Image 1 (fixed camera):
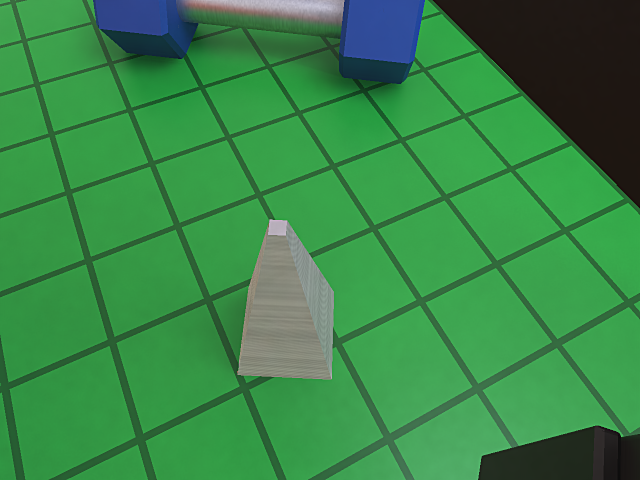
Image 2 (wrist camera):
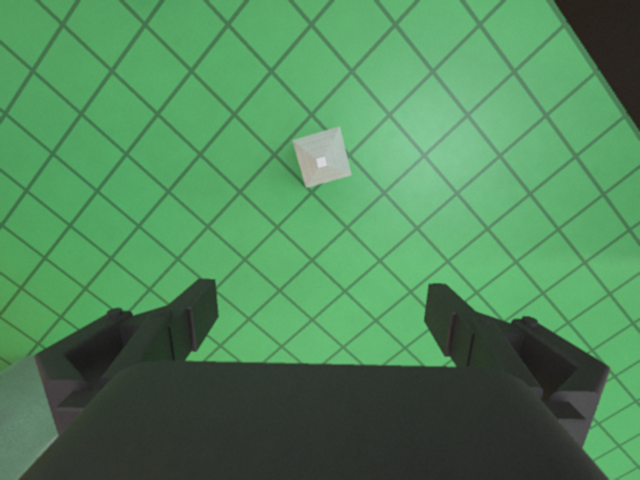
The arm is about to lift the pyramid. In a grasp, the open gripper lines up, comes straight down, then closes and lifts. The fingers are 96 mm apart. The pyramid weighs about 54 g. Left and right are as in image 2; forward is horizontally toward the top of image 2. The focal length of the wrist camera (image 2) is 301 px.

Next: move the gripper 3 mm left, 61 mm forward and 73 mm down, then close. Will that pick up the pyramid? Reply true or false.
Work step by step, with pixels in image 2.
Open fingertips: [241, 157] and [392, 159]
Their height above the table: 71 mm
Way in: clear.
The fingers overlap it by 22 mm from their tips.
Width at the pads: 16 mm
Once gripped, the pads press on it about 10° from head-on.
Weight: about 54 g
Center of mass: [322, 158], 0 mm horizontally from the middle of where it's gripped
The pads can hold that.
Answer: true
